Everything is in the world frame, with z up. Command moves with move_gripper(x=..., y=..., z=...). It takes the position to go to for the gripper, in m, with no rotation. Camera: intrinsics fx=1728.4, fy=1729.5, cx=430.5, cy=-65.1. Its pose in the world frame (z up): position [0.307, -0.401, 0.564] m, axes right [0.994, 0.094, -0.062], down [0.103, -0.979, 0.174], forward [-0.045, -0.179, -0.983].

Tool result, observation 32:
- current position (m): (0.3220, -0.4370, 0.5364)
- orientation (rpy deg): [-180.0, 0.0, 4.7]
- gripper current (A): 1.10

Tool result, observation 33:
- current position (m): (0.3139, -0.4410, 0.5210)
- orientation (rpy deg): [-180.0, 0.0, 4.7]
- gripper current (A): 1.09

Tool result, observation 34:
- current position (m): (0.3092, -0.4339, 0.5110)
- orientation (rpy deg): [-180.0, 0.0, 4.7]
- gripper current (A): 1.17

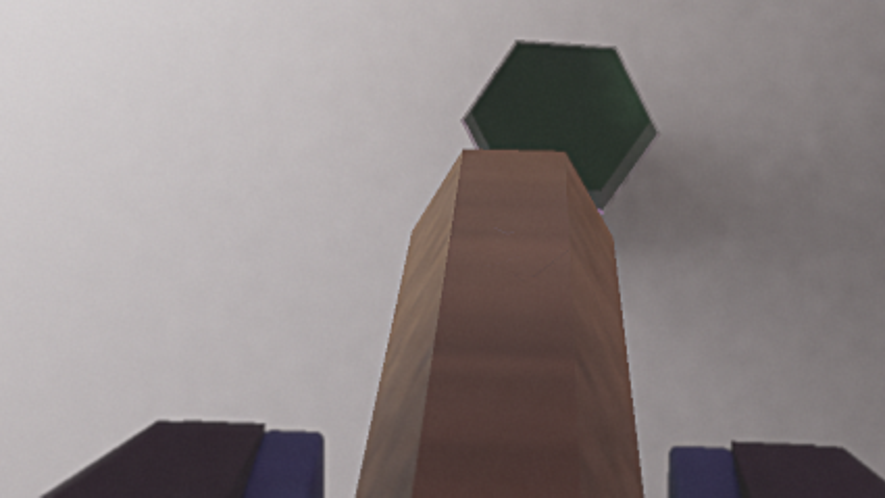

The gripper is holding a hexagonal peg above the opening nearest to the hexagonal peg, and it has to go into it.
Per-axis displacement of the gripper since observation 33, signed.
(-0.0047, 0.0071, -0.0100)
